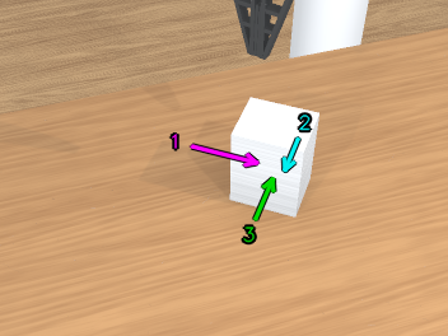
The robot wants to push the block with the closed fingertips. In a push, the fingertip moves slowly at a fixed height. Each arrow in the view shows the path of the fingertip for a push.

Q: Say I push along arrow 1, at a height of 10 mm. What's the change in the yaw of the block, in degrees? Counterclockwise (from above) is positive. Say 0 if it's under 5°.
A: -28

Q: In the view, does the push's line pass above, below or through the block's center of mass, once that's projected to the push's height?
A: Above it

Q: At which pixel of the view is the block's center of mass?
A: (273, 157)

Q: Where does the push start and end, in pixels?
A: From (192, 146) to (256, 162)
